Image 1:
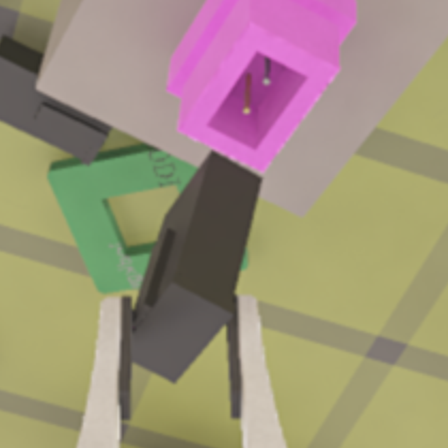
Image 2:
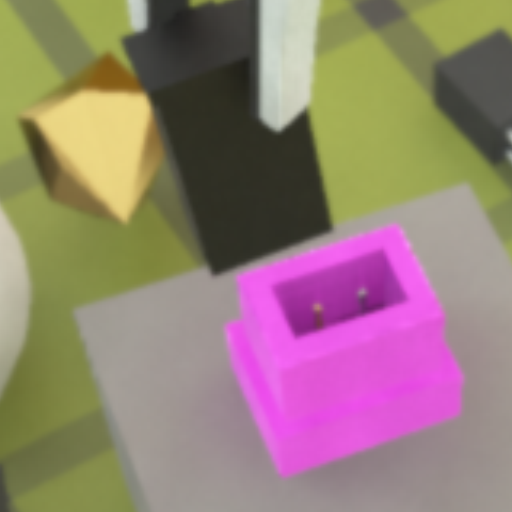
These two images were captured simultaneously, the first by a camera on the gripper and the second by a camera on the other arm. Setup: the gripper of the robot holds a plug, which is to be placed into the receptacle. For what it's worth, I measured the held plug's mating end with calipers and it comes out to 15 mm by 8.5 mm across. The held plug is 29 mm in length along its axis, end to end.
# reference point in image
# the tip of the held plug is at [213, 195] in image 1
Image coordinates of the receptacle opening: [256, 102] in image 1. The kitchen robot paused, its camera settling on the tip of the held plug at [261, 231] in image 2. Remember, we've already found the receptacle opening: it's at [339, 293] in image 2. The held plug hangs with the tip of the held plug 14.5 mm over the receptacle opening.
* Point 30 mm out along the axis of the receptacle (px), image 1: [249, 228]
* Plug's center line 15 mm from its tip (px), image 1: [193, 263]
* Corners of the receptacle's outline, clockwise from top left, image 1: [256, 50], [308, 77], [255, 150], [205, 126]
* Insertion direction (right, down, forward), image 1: [0.08, -0.70, 0.71]
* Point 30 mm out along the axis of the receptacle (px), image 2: [330, 129]
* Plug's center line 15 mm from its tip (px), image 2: [236, 138]
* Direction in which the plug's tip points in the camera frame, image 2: [0.08, 0.54, 0.84]
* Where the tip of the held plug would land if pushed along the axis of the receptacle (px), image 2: [270, 304]
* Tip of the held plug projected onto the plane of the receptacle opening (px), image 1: [218, 137]
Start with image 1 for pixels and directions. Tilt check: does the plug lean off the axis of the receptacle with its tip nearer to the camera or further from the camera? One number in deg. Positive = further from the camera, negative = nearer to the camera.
-1
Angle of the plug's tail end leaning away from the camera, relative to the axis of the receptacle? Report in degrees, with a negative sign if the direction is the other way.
1
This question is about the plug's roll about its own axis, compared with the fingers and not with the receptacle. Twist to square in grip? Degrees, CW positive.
-28°
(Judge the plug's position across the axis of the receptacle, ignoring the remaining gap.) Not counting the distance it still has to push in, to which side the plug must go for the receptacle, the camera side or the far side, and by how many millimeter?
To the camera side, 6.9 mm.
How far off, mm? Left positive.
5.4 mm
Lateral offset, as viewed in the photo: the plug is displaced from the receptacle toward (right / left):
Left
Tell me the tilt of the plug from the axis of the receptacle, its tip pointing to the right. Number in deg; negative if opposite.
7
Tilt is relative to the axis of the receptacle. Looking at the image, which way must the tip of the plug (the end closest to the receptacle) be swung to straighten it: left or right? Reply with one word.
left
